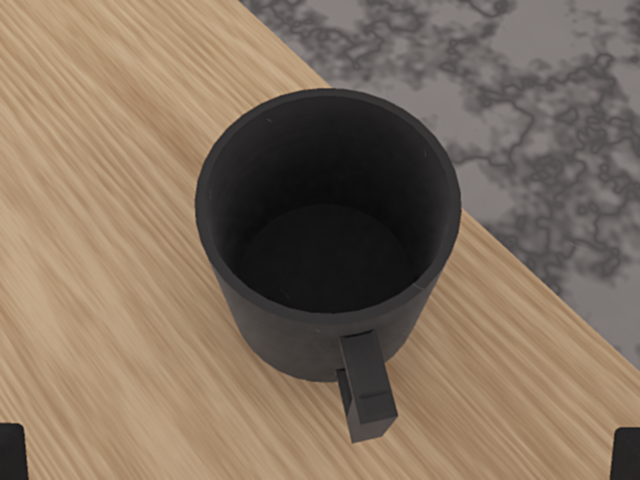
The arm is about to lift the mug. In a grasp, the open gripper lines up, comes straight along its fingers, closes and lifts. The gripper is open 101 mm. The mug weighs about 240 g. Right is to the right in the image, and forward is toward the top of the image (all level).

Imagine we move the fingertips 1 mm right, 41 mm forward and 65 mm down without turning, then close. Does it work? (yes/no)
no

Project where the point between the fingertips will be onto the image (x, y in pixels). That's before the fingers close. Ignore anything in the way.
(321, 328)

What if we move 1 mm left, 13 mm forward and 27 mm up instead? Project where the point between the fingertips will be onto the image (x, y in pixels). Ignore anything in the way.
(310, 342)

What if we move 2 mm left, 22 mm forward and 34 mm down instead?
(312, 371)

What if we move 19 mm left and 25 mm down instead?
(226, 466)

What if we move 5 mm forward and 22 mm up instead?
(315, 403)

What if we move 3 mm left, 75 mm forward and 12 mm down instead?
(305, 131)

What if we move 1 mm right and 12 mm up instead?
(325, 448)
